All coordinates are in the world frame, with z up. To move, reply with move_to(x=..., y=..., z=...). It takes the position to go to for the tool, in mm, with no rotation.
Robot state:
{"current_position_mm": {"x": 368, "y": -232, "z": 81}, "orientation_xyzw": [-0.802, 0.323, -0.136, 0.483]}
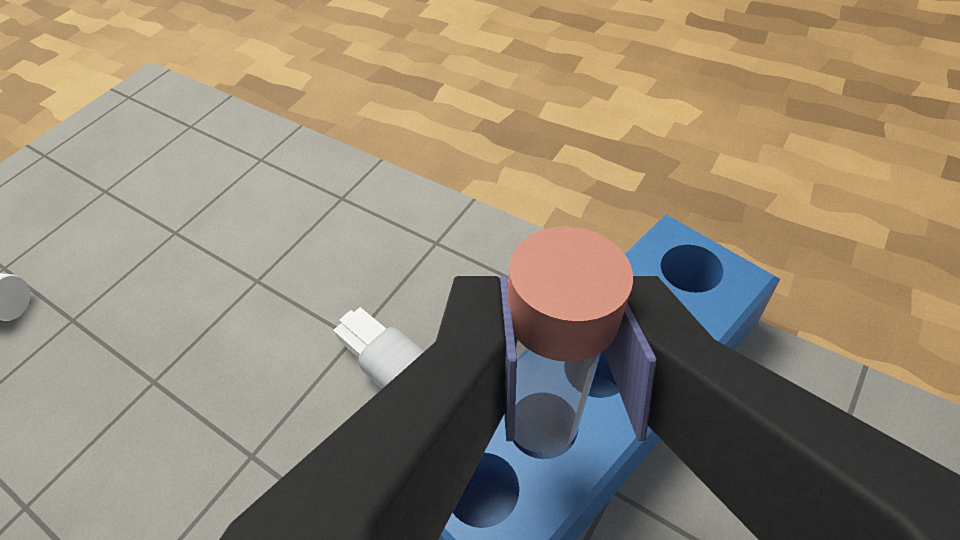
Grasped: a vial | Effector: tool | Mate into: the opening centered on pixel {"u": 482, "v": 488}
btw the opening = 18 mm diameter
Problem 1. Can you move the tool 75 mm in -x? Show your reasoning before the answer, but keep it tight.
Now at {"x": 368, "y": -232, "z": 81}
Move by {"x": -75, "y": 0, "z": 0}
x: 368 - 75 = 293
y: -232 + 0 = -232
z: 81 + 0 = 81
So: move_to(x=293, y=-232, z=81)

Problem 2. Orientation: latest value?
[-0.802, 0.323, -0.136, 0.483]
